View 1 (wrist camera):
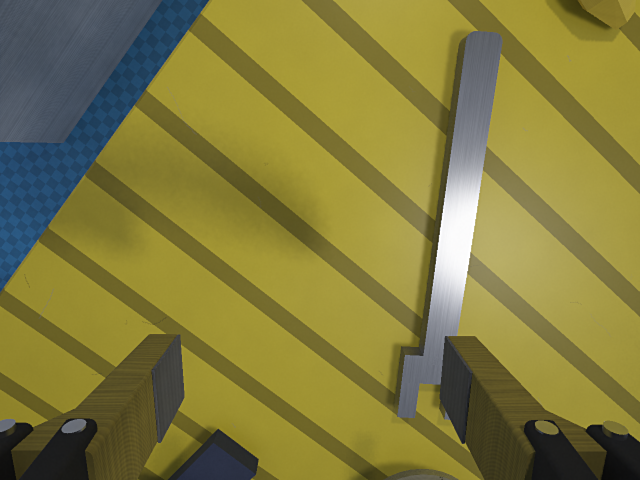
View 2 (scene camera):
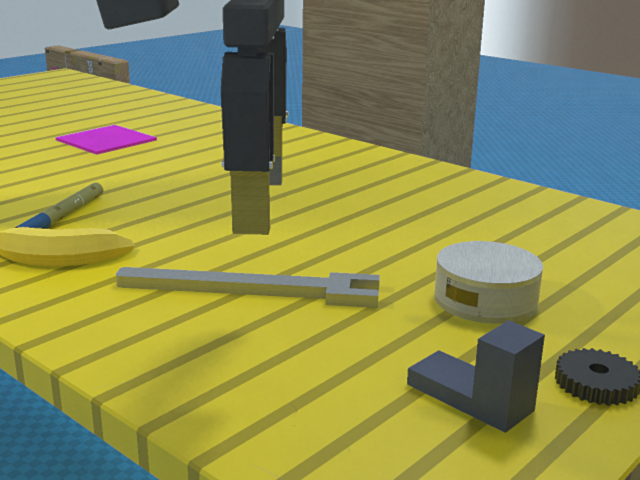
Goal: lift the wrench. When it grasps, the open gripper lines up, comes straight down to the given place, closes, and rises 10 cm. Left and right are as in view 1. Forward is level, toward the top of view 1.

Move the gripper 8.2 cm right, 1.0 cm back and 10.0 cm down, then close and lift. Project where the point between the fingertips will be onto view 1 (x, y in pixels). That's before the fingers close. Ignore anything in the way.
[452, 292]

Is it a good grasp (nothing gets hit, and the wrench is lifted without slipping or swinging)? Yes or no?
Yes

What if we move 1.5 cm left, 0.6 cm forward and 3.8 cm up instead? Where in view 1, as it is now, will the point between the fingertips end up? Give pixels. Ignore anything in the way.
[252, 426]

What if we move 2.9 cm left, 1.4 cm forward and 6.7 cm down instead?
[256, 269]

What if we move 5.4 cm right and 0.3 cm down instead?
[465, 360]

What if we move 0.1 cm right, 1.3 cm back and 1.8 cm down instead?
[315, 372]

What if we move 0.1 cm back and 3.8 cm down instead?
[313, 322]
